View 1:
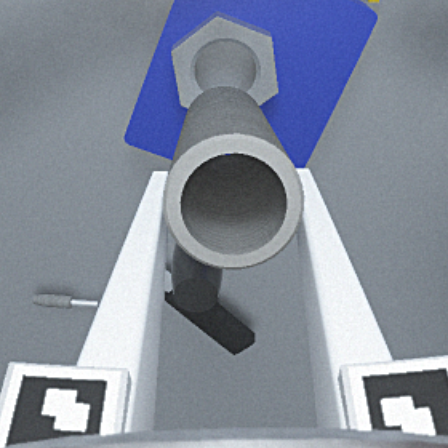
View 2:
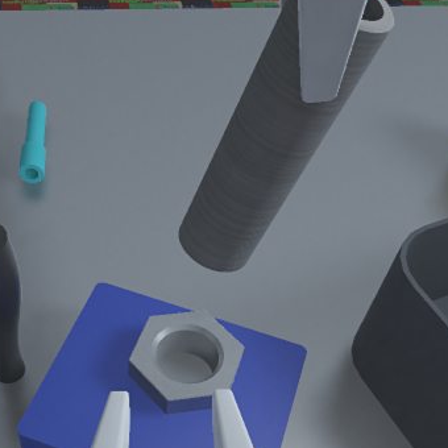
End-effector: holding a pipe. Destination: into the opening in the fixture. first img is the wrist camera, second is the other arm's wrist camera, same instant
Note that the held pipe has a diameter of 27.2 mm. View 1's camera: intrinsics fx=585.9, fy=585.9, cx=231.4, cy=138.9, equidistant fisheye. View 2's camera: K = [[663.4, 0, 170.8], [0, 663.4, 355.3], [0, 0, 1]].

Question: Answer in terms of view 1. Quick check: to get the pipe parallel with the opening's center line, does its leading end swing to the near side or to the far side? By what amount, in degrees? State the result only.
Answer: 14° to the near side

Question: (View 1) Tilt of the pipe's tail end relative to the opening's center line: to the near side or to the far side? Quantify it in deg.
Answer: 14° to the near side

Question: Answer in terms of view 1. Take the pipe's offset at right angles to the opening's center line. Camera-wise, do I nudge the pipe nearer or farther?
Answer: farther
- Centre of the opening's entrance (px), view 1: [225, 72]
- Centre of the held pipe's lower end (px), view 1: [224, 125]
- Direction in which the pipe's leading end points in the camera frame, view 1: [-0.03, -0.19, 0.98]
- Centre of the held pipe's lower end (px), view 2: [214, 242]
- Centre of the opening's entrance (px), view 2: [187, 352]
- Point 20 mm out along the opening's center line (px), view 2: [192, 325]
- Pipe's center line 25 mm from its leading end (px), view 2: [242, 191]
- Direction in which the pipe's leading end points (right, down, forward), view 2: [-0.32, 0.54, 0.78]
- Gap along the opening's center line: 67 mm
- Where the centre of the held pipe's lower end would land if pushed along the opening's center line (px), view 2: [193, 351]
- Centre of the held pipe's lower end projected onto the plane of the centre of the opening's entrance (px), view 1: [223, 66]
